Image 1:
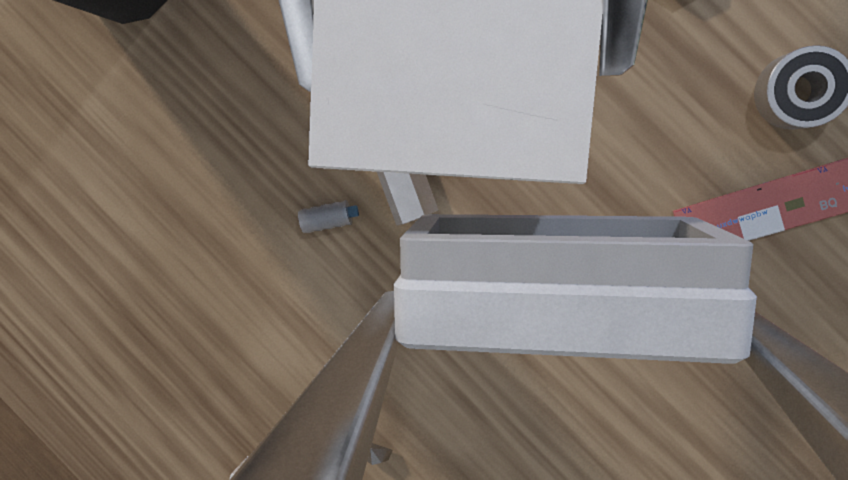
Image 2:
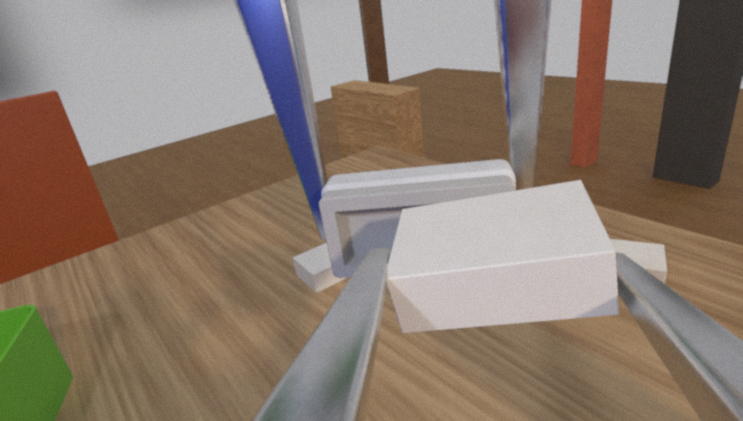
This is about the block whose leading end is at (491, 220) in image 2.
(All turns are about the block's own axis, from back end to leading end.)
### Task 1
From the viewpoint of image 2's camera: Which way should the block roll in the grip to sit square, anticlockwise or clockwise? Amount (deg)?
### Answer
13° clockwise
